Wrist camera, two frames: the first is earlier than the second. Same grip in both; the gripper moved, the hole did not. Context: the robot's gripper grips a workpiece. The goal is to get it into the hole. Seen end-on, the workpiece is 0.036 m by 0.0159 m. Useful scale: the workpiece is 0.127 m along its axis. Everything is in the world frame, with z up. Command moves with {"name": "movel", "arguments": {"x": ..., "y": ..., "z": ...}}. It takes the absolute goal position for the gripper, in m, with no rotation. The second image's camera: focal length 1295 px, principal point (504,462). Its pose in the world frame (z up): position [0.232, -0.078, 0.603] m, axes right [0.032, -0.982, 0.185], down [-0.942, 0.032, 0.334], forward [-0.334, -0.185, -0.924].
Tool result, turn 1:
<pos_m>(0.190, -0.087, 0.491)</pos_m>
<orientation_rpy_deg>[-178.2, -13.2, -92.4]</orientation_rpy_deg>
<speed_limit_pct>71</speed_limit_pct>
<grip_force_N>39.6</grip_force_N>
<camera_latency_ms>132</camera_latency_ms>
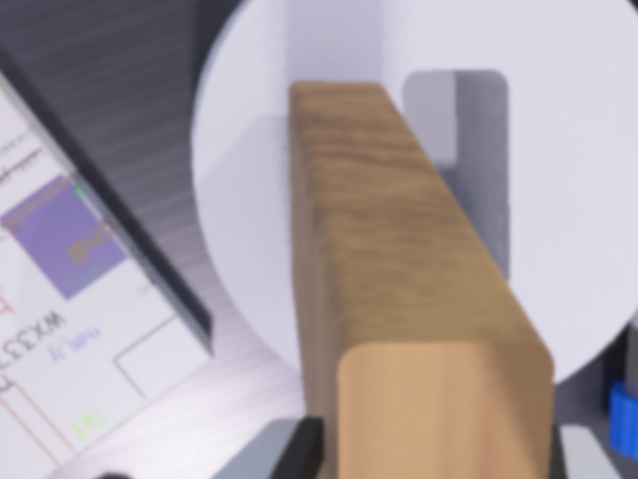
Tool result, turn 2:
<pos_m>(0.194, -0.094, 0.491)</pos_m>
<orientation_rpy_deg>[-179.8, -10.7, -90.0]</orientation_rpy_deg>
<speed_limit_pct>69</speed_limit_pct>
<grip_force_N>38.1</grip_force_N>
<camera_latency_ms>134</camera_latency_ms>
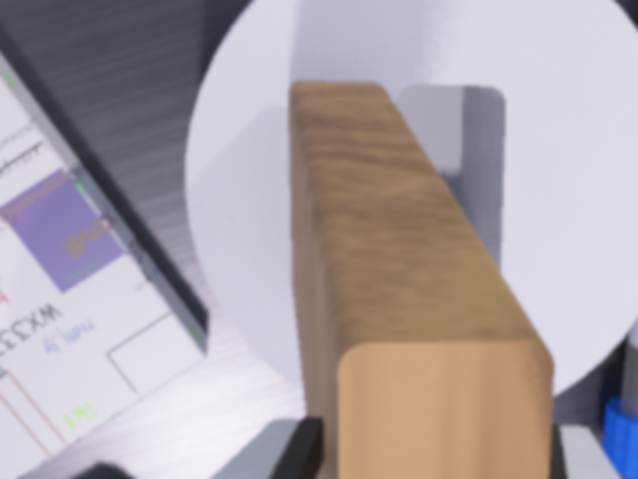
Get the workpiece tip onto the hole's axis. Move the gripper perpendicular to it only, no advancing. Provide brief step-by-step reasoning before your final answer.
Now at (0.194, -0.094, 0.491)
Move by (-0.002, -0.019, 0.000)
x: 0.194 - 0.002 = 0.192
y: -0.094 - 0.019 = -0.113
z: 0.491 + 0.000 = 0.491
=> {"name": "movel", "arguments": {"x": 0.192, "y": -0.113, "z": 0.491}}

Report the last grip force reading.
38.1 N
